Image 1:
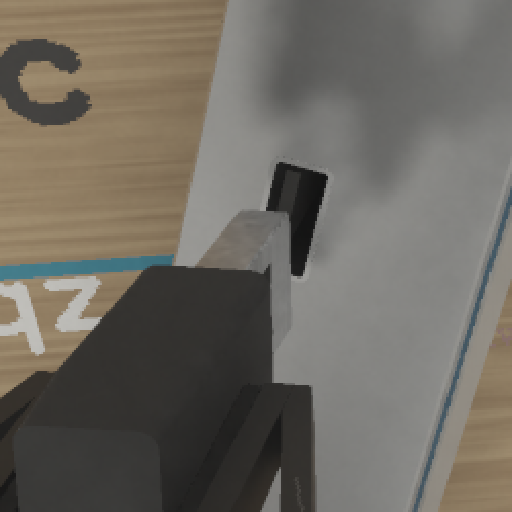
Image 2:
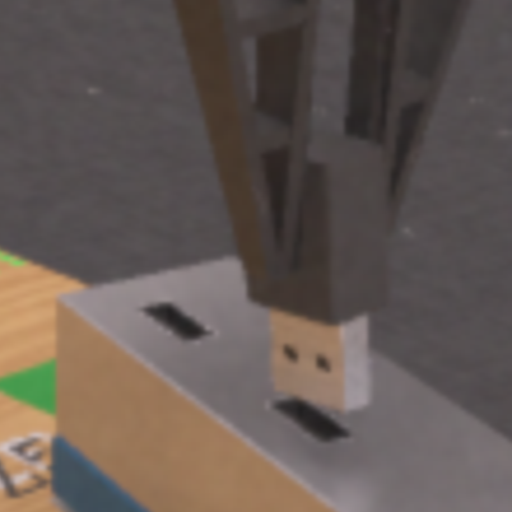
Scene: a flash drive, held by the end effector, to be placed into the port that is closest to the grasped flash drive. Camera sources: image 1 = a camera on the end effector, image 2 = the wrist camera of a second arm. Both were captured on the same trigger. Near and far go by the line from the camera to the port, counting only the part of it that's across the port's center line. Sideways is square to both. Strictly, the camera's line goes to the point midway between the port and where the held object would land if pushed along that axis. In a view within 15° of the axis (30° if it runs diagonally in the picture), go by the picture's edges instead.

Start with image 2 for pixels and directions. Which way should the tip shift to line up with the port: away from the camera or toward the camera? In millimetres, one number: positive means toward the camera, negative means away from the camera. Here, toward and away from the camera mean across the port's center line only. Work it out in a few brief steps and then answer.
Image 2: tip at (321, 396), port at (310, 419)
Image 1: tip at (266, 268), port at (290, 220)
Let g be the gap along the axis, d the offset away from image 2's camera, and s the offset to the right in image 2
s ≈ 1.2 mm
In image 2 it looks 2.8 mm out along the axis: 0.89 g + 0.45 d = 2.8
In image 1 it looks 4.6 mm out along the axis: 0.64 g - 0.73 d + 0.26 s = 4.6
Solving: g = 4.2 mm, d = -2.2 mm
Final answer: -2.2
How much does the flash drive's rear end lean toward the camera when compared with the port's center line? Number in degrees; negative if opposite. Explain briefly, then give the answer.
Tip at (321, 396)
30 mm back along its center line: (312, 157)
If it were straight, that would be at (331, 162)
The difference has a component of 5.6 px away from the camera
At about 3.06 px/mm, that's 5.6 / 3.06 = 1.8 mm
Its rear end leans asin(1.8 / 30) = 3° that way, so its tip points toward the camera
Final answer: -3
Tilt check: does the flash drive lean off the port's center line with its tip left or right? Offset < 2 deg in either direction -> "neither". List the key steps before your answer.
Tip at (321, 396)
30 mm back along its center line: (312, 157)
If it were straight, that would be at (331, 162)
The difference has a component of 19.6 px left
At about 8.67 px/mm, that's 19.6 / 8.67 = 2.3 mm
Its rear end leans asin(2.3 / 30) = 4° that way, so its tip points right
Final answer: right
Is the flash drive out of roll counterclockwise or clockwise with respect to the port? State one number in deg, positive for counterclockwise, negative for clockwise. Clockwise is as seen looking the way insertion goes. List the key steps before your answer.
Across its tip, its midline runs from (285, 385) to (358, 408)
Matched to the port, that would run from (294, 382) to (349, 412)
So it's rolled about 14° counterclockwise
Final answer: 14
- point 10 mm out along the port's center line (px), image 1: (249, 287)
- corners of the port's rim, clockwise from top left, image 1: (277, 160), (328, 174), (302, 278), (253, 265)
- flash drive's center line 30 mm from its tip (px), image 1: (102, 500)
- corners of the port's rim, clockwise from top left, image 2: (267, 404), (300, 395), (355, 435), (321, 443)
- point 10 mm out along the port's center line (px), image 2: (313, 344)
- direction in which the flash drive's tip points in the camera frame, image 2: [0.06, 0.93, 0.37]
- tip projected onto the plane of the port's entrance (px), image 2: (320, 427)
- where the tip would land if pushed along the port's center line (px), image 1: (283, 240)
